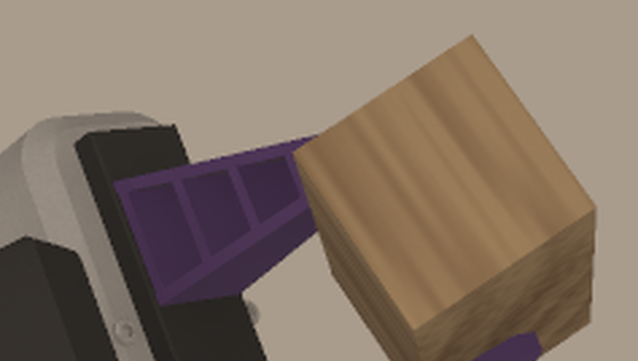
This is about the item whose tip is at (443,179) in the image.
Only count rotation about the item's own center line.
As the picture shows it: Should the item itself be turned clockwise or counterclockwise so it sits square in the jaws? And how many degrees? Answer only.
clockwise, 12 degrees
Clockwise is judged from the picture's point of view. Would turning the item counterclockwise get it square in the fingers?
no
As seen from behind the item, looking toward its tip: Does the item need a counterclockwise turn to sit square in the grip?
yes
